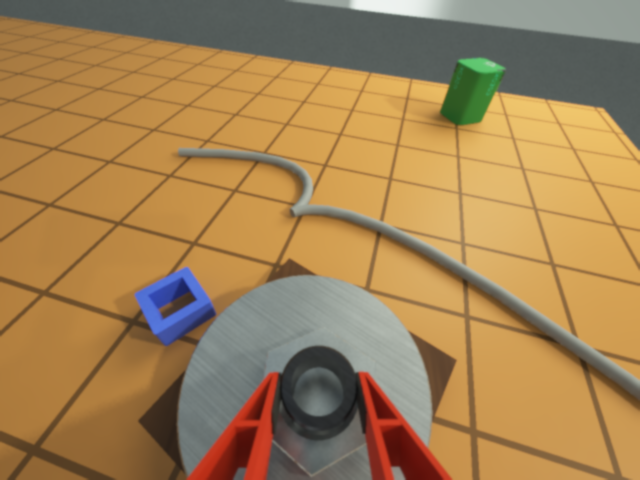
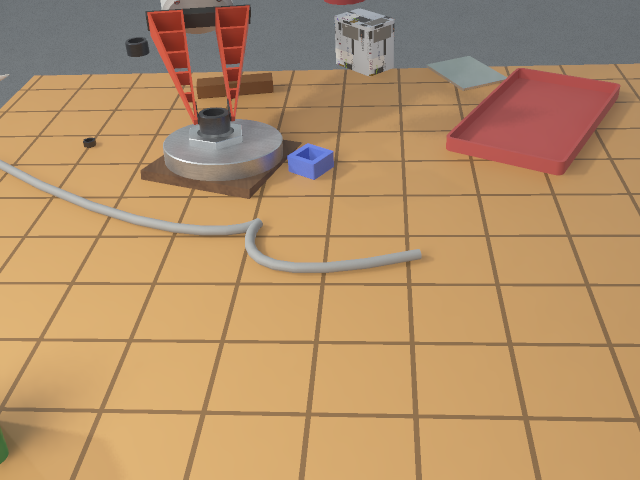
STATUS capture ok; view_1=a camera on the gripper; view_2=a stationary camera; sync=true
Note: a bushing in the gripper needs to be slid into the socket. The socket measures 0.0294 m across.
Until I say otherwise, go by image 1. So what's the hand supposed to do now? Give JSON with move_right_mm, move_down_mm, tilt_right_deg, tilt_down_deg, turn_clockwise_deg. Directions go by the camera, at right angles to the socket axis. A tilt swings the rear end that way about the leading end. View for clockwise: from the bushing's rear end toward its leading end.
{"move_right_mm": -0.1, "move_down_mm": -1.1, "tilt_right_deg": 0, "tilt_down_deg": 0, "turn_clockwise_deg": 0}
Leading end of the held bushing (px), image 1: (318, 393)
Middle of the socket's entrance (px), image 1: (318, 391)
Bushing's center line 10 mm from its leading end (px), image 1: (318, 387)
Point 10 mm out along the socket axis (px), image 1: (318, 384)
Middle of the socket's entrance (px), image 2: (215, 131)
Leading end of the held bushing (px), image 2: (215, 129)
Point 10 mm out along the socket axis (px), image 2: (214, 119)
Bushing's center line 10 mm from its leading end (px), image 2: (214, 117)
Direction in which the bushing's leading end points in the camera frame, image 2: [0.02, 0.86, 0.50]
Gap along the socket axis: 1 mm
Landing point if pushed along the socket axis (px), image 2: (215, 131)
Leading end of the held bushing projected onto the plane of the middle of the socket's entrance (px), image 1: (318, 394)
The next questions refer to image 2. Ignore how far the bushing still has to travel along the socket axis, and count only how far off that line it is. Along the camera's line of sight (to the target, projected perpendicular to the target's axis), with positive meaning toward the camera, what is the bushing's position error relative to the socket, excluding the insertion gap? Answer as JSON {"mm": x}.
{"mm": -1}
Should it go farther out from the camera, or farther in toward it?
Farther in toward the camera, 1 mm.
